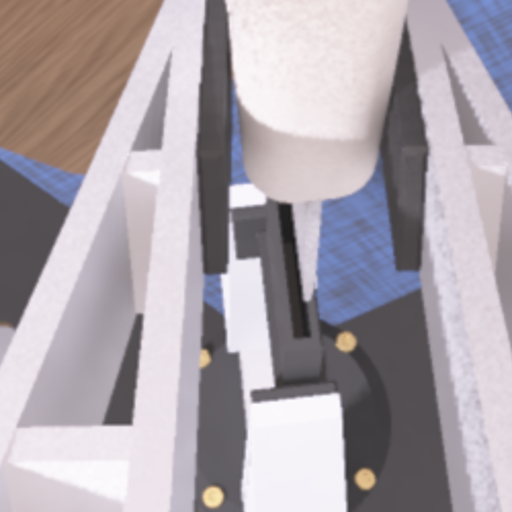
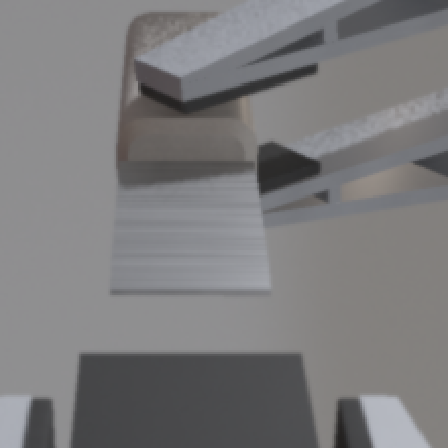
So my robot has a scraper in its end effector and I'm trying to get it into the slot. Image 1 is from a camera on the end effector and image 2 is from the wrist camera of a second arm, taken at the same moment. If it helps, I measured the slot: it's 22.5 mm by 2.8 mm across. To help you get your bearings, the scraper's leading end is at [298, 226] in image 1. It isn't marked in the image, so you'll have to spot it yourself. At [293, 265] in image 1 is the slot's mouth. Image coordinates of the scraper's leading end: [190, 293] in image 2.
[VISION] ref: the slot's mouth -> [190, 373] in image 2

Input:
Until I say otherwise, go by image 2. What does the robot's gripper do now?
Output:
It's lined up and straight, so push it straight in.

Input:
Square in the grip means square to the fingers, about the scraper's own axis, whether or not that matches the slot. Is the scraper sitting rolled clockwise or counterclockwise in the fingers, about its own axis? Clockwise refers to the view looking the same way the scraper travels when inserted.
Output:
counterclockwise
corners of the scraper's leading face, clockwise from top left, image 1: [286, 155], [291, 154], [310, 300], [304, 301]
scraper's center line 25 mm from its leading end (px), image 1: [300, 166]
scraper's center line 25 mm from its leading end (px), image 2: [188, 215]
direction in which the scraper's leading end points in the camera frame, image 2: [0.00, 0.57, -0.82]
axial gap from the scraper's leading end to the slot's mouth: 21 mm
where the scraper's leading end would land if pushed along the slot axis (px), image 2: [193, 376]
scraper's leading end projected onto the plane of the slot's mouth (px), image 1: [296, 267]
